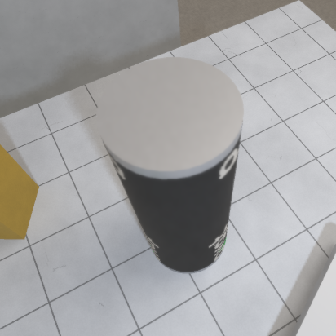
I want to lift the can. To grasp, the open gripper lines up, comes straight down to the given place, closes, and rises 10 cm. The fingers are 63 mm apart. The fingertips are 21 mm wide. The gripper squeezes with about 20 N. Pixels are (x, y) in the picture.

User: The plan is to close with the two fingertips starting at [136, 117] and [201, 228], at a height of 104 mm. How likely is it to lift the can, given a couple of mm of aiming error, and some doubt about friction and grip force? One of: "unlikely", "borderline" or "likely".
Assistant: borderline
